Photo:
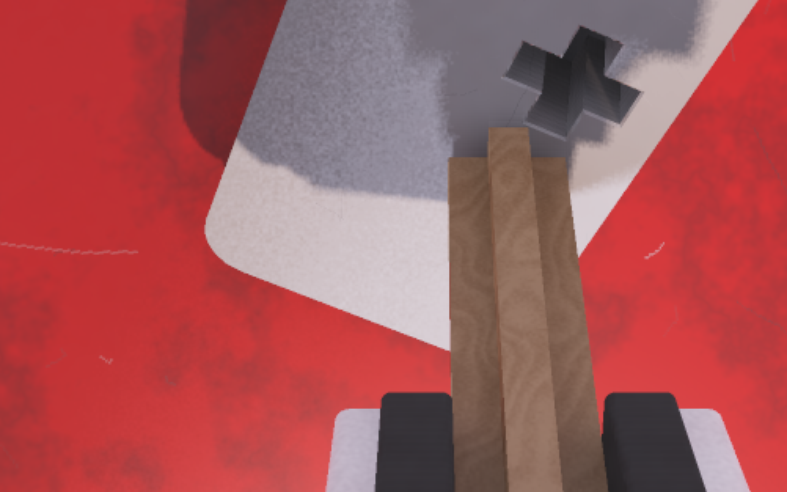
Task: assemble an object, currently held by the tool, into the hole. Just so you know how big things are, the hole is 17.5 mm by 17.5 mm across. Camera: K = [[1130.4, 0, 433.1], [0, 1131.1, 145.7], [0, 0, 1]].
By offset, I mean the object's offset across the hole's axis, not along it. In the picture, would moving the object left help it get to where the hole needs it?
No
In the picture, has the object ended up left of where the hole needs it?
Yes
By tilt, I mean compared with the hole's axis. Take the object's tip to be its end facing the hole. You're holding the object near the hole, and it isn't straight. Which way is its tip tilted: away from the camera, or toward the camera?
toward
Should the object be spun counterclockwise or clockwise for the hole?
Clockwise
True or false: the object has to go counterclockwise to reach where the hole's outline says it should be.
False.
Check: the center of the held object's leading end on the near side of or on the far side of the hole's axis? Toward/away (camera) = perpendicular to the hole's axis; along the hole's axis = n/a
far side
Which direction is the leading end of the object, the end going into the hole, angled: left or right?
left
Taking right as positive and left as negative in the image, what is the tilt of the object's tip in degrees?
-8°
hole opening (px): (572, 85)
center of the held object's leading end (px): (505, 171)
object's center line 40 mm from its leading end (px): (522, 402)
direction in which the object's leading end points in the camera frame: [0.00, -0.67, 0.75]
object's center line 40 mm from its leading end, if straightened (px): (474, 386)
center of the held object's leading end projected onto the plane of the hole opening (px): (506, 164)
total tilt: 9°
